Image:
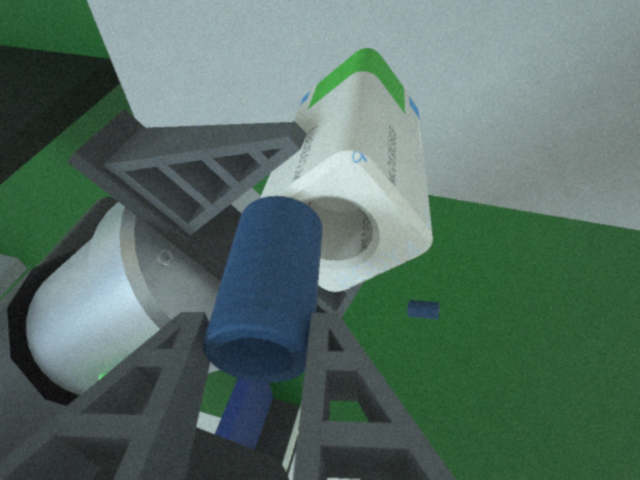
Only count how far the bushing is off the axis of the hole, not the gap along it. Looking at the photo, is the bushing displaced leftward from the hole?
Yes
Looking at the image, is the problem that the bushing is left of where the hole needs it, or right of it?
It's left of it.
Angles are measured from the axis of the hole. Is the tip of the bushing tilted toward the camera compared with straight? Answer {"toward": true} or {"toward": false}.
{"toward": true}
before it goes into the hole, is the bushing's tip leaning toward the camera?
yes
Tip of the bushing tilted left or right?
Left
